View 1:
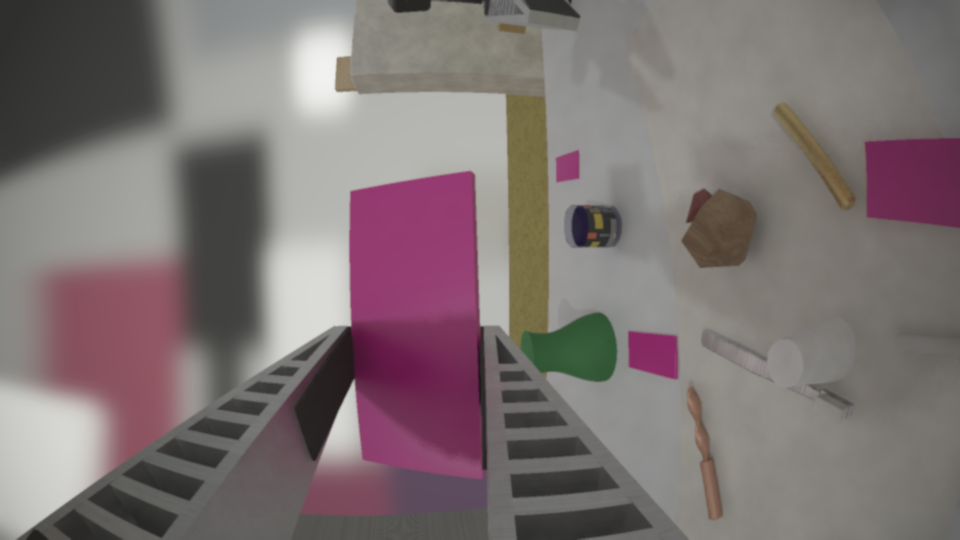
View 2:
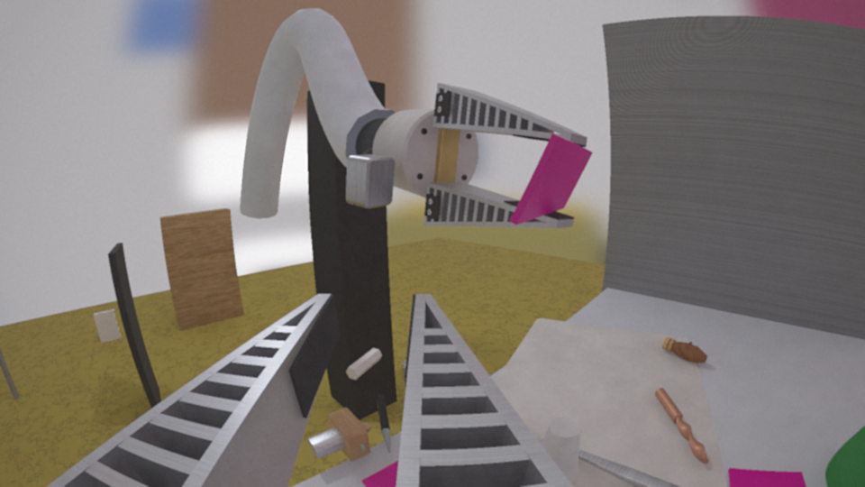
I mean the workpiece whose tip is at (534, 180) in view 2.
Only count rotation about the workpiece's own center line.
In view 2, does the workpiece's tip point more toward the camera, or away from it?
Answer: Toward
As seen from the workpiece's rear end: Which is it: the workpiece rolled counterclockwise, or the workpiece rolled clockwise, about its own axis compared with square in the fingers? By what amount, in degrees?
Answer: 18° counterclockwise
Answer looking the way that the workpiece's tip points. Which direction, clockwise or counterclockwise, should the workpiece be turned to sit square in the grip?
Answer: Clockwise
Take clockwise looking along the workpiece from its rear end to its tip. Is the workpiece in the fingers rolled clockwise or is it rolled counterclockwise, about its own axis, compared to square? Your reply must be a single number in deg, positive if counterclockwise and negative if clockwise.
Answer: +18
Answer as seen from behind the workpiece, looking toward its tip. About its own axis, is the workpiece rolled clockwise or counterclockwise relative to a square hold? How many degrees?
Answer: 18° counterclockwise
